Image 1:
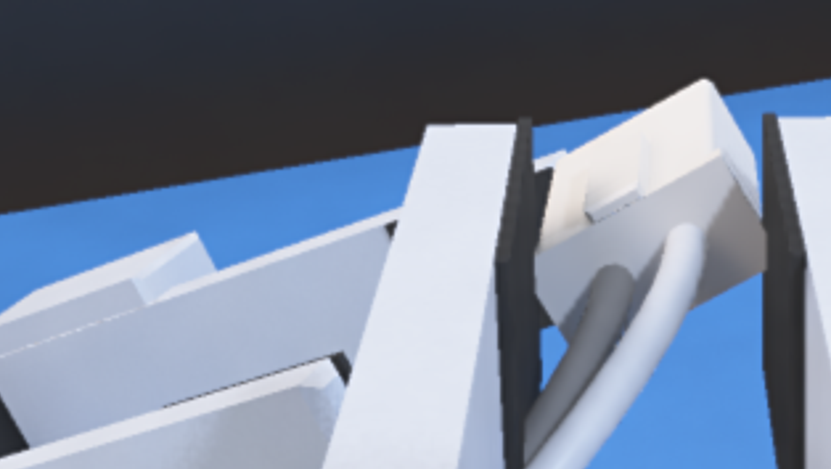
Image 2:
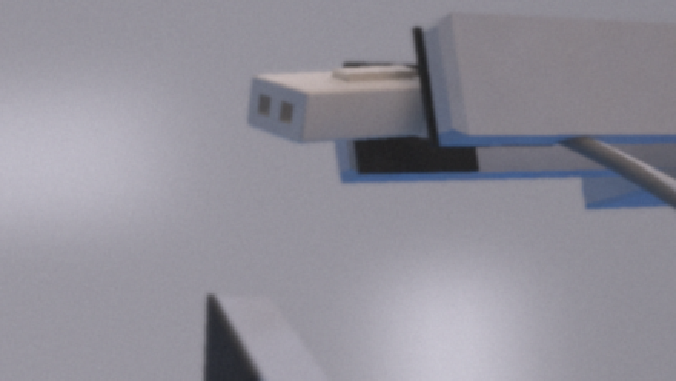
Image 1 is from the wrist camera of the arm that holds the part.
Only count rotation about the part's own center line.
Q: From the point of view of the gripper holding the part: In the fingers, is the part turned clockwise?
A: no
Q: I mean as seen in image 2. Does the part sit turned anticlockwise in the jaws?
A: no
